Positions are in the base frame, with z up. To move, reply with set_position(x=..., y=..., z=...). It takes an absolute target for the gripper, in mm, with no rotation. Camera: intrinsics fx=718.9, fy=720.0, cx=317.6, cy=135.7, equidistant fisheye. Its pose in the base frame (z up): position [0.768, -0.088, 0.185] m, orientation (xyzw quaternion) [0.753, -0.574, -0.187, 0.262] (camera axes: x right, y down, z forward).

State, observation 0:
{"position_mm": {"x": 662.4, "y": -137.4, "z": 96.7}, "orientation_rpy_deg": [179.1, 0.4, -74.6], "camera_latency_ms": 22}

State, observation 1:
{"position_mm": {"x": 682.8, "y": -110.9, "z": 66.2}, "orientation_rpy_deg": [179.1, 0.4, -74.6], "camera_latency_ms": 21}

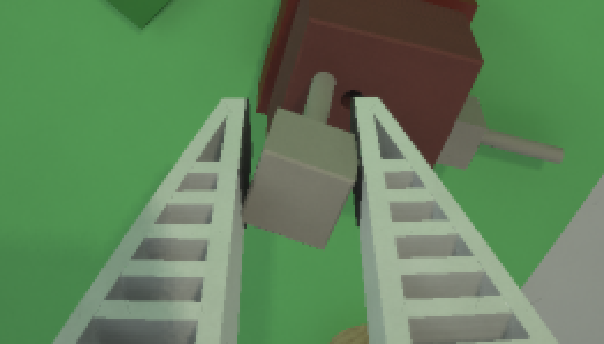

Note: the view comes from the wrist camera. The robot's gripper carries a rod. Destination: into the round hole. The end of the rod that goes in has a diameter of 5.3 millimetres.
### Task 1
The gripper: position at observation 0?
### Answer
{"x": 662.4, "y": -137.4, "z": 96.7}
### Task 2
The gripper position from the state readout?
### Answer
{"x": 682.8, "y": -110.9, "z": 66.2}
